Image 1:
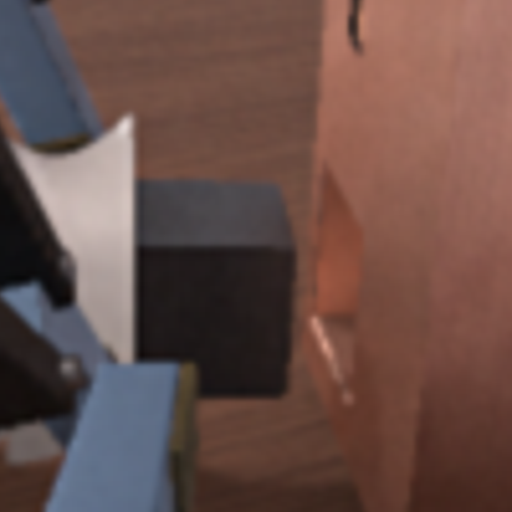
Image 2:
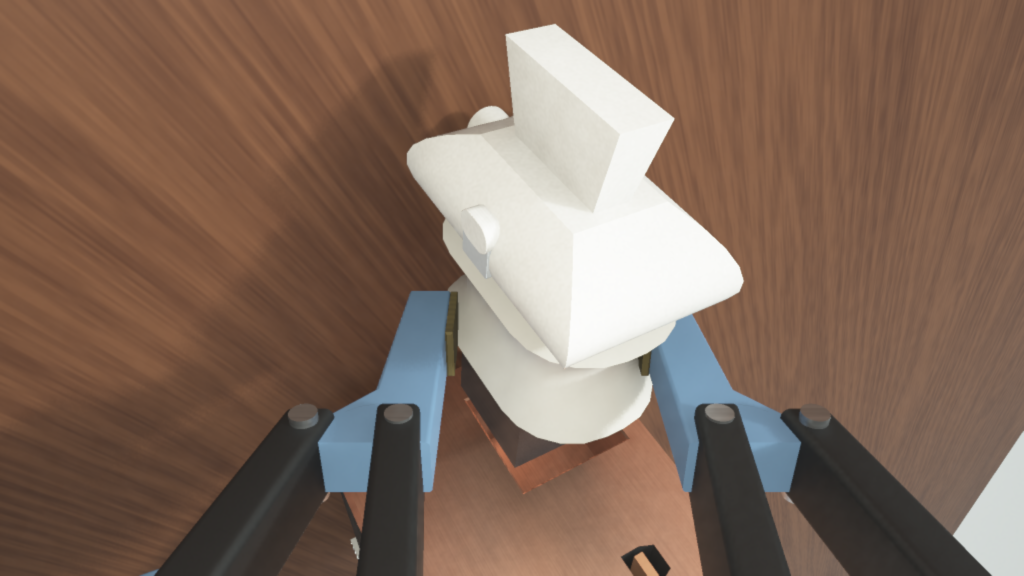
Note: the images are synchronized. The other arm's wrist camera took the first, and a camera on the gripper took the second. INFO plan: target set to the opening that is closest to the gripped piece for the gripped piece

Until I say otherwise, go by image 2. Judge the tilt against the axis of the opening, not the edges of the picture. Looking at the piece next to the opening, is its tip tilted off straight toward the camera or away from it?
Its tip is tilted off toward the camera.
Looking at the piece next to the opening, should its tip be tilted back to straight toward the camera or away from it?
Its tip should be tilted back away from the camera.
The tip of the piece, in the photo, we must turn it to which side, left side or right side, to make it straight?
right
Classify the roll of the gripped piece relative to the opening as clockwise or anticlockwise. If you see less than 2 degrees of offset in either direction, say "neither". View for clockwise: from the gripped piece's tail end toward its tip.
neither
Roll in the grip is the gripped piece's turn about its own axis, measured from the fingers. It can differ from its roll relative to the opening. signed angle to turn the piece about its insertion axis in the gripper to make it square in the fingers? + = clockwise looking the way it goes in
+30°
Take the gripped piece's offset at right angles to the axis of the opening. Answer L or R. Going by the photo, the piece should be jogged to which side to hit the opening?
R
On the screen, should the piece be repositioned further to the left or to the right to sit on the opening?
It should be repositioned further to the right.
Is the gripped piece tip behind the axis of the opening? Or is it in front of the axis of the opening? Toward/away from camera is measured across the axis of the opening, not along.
in front
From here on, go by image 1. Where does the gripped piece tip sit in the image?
x=284, y=287
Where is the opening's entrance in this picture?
x=335, y=278
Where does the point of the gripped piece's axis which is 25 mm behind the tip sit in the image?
x=125, y=287
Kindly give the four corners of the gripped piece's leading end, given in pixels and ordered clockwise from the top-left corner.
x=280, y=186, x=297, y=249, x=288, y=393, x=272, y=321
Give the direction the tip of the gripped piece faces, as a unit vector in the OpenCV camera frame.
[0.99, -0.01, 0.14]
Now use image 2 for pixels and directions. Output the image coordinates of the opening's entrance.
x=545, y=418
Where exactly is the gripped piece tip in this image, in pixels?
x=533, y=407
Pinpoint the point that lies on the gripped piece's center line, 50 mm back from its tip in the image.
x=556, y=253
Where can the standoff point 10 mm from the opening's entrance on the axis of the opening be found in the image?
x=546, y=395
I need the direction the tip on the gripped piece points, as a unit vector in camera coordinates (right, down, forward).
[-0.07, 0.71, 0.71]
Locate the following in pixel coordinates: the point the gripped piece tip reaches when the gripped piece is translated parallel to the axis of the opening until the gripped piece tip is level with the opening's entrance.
x=532, y=428
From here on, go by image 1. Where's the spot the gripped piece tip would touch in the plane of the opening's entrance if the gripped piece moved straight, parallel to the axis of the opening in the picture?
x=341, y=285
